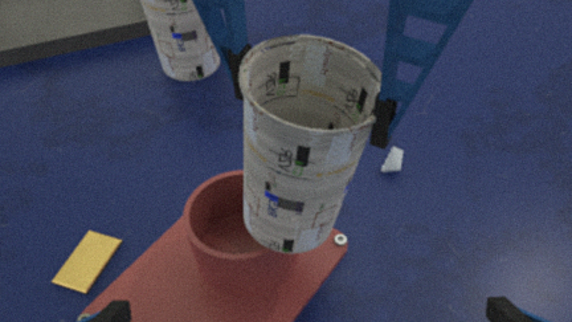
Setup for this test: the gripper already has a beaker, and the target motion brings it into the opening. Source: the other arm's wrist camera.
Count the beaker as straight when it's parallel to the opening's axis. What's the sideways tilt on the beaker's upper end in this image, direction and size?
Right, 9°
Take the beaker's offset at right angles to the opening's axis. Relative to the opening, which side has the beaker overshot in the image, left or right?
Right
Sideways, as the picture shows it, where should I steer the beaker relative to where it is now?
Further left
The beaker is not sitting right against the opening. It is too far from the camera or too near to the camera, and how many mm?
Too near to the camera, by 8.2 mm.
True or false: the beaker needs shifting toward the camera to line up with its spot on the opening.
False
